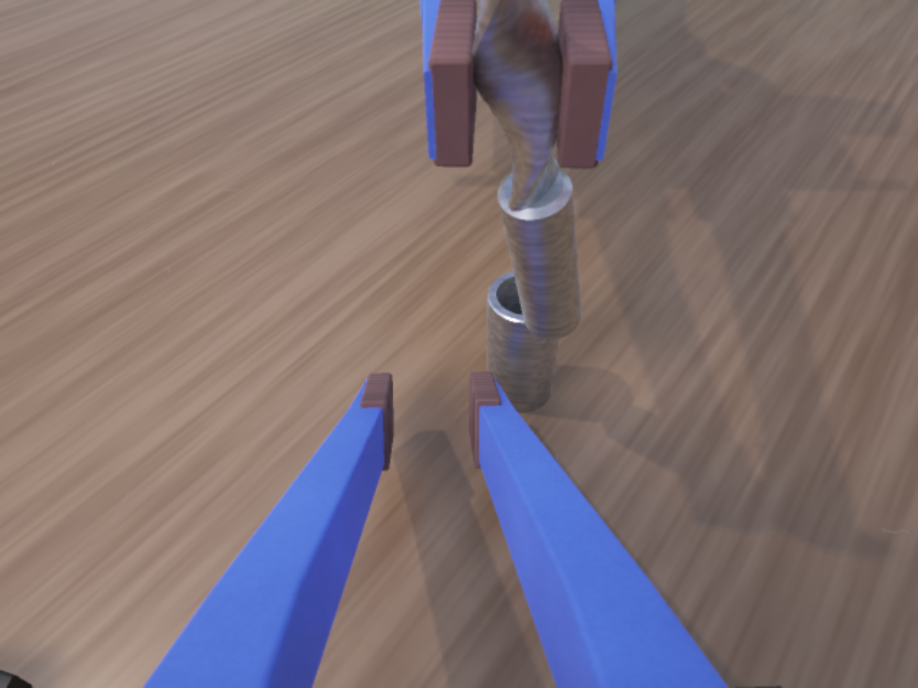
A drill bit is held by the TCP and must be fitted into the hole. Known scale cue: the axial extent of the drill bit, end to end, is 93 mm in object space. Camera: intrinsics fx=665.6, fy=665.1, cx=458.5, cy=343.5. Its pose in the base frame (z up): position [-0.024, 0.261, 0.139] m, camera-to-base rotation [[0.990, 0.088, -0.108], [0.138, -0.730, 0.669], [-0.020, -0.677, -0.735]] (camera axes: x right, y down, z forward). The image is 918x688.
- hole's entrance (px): [525, 294]
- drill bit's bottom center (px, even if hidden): [552, 317]
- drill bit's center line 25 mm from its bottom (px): [542, 247]
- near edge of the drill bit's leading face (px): [551, 337]
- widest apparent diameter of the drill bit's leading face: 46 px
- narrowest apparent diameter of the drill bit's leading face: 38 px
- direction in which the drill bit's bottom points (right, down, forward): [0.20, 0.50, 0.85]
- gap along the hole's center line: 1.5 mm
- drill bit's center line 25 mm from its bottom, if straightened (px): [563, 225]
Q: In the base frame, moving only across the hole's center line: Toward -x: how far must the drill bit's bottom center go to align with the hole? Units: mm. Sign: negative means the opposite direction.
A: +6.4
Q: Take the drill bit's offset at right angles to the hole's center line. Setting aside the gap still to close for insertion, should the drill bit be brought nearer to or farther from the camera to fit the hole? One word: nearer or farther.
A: farther
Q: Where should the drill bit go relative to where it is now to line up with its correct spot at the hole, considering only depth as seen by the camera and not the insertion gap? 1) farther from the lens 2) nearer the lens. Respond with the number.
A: 1
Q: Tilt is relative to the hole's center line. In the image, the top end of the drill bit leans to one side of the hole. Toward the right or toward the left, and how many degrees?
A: Toward the left, 8°
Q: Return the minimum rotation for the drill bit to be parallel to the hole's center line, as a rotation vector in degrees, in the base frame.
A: [-13, 8, 0]
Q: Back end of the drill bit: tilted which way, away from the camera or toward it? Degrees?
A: Toward the camera, 14°
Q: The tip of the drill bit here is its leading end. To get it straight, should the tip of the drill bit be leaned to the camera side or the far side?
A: Lean it 14° to the camera side.
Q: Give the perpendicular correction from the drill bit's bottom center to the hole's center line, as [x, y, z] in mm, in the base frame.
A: [-6.4, 8.4, 0.0]
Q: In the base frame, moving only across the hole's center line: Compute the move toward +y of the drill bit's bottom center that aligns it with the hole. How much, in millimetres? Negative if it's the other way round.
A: +8.4
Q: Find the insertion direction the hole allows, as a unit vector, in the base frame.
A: [0.00, 0.00, -1.00]
